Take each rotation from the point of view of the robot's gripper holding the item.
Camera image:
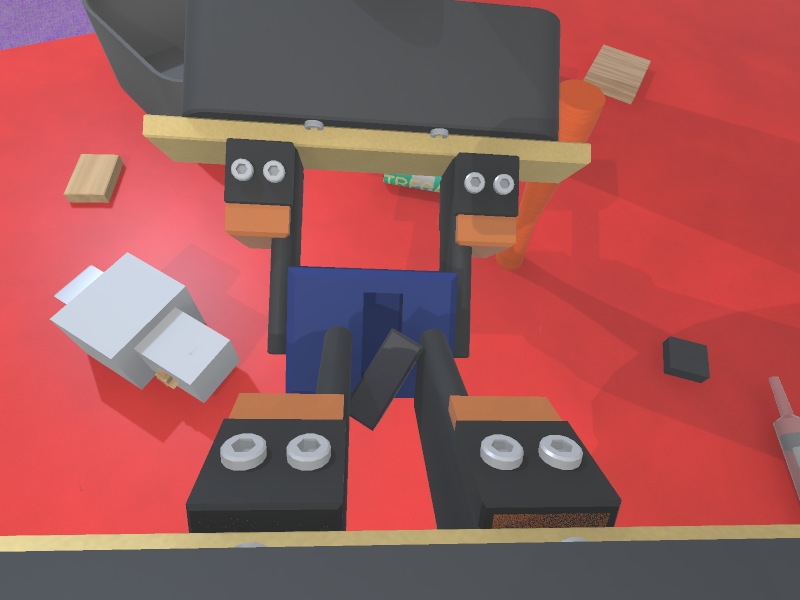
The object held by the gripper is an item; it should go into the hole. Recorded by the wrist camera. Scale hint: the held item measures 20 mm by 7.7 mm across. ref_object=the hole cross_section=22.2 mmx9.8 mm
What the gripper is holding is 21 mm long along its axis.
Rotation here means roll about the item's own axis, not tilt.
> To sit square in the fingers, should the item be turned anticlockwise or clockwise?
Anticlockwise
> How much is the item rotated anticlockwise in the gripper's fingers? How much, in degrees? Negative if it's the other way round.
-30
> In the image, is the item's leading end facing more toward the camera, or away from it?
Away
